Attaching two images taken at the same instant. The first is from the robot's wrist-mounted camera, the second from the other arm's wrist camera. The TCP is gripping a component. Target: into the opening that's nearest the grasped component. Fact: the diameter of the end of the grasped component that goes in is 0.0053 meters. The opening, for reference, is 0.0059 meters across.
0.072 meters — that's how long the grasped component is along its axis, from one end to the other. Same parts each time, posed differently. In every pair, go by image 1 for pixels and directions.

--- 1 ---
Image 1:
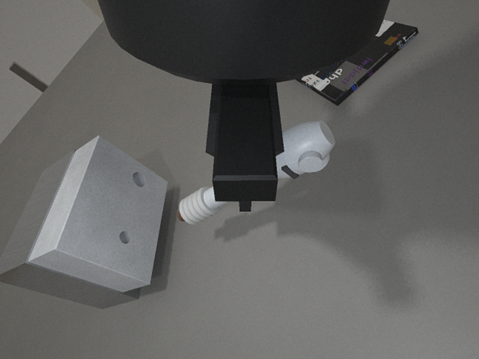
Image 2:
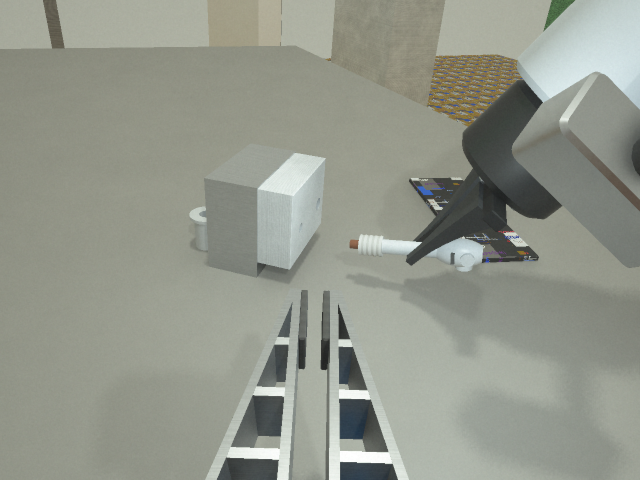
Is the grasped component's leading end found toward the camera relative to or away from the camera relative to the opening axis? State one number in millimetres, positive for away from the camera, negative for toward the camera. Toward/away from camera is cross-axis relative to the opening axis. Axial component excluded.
+7
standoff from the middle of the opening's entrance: 29 mm

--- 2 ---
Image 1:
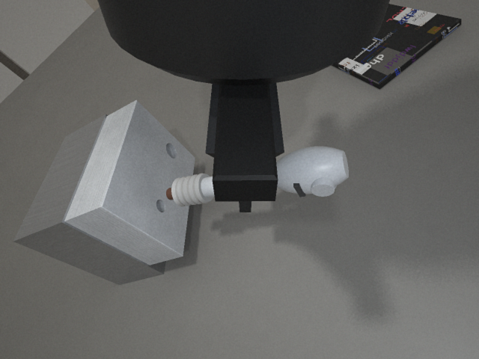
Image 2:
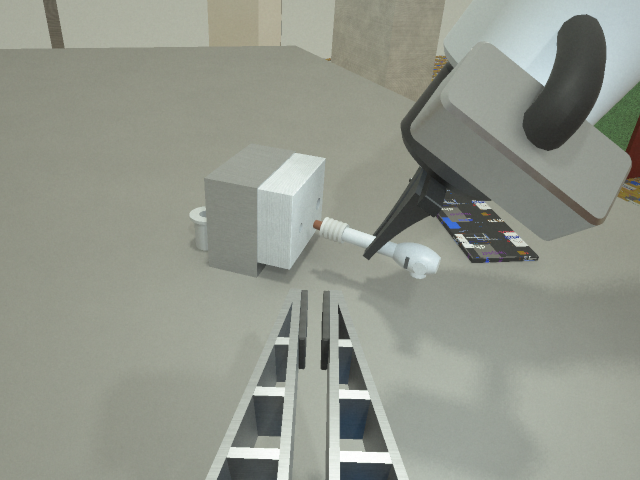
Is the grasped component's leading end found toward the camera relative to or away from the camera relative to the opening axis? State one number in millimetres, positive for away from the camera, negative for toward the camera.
-2
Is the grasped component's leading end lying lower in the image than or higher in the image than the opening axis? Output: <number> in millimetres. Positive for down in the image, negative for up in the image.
-4
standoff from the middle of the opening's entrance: 8 mm

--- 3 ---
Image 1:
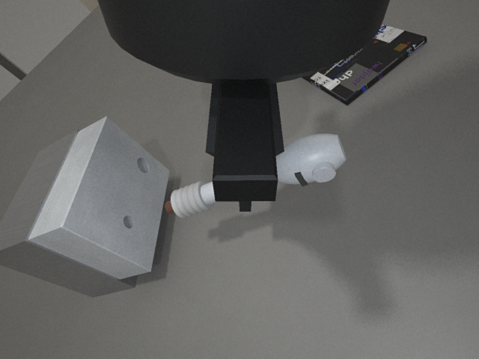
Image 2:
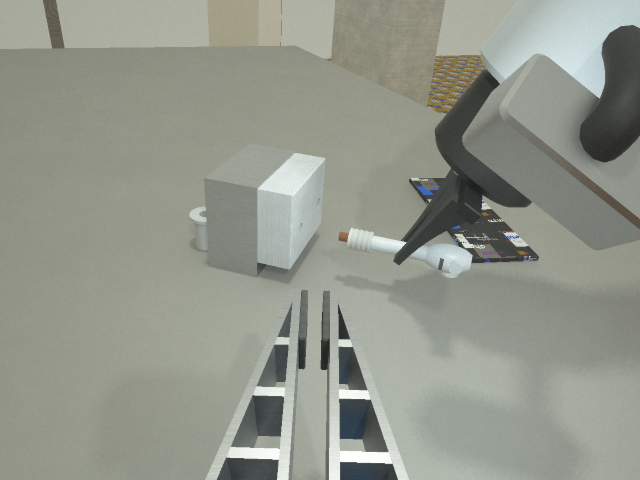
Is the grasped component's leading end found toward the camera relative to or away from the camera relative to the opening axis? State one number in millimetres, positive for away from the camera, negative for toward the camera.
0
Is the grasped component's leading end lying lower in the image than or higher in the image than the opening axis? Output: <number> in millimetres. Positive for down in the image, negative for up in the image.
0
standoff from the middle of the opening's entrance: 23 mm
